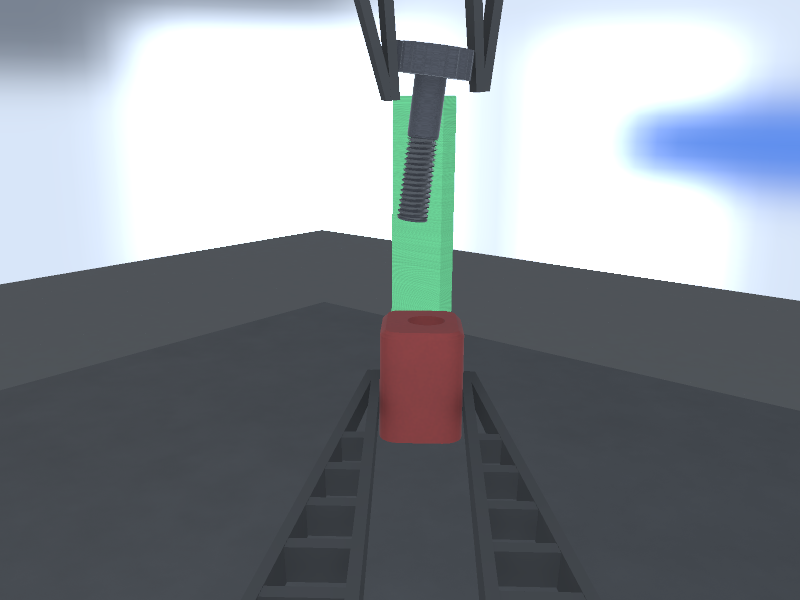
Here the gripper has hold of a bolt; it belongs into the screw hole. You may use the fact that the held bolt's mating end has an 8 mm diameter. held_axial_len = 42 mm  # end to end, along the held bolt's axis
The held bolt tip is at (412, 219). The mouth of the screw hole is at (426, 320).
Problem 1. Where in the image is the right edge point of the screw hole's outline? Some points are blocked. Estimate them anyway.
(445, 320)
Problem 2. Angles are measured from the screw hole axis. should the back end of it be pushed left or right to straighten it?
left
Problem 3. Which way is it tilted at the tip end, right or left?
left
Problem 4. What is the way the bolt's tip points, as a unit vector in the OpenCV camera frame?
[-0.12, 0.96, 0.27]
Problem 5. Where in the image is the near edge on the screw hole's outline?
(426, 325)
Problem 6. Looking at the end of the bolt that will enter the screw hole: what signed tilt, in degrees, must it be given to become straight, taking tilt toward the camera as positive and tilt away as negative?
3.0°
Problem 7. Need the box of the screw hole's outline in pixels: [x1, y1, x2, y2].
[407, 315, 445, 325]
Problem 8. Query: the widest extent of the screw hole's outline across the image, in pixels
37
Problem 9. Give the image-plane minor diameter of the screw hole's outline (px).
9
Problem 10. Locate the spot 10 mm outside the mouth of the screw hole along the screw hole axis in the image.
(427, 279)
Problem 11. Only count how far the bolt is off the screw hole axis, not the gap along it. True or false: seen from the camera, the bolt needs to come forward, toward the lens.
True
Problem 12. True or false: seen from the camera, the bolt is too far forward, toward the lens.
False
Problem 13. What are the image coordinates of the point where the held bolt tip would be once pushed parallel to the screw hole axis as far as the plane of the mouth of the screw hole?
(411, 307)
